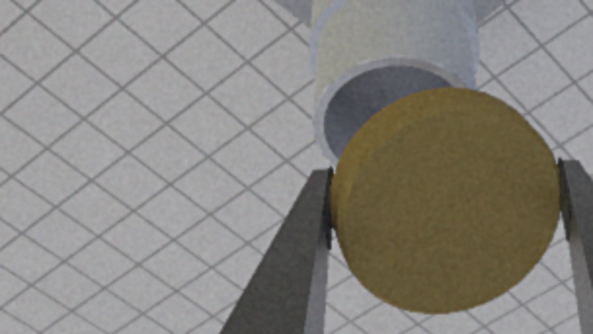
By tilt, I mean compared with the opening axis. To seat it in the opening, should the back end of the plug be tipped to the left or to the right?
left
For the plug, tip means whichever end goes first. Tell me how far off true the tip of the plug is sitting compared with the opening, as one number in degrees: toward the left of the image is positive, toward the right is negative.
12°
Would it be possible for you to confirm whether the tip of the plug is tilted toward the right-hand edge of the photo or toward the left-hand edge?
It is tilted toward the left-hand edge.
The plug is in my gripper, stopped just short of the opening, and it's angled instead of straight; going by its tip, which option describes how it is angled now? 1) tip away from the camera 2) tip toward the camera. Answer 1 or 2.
1
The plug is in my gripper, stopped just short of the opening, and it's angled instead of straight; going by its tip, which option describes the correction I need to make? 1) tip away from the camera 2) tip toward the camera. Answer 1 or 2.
2
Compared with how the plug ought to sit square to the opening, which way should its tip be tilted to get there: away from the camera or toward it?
Toward it
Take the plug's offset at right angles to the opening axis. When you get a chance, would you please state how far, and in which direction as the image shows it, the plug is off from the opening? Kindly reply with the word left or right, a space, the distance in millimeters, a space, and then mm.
right 3.9 mm
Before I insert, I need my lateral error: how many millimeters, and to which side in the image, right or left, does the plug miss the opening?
3.9 mm, right
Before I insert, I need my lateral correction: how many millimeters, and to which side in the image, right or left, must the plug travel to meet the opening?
3.9 mm, left
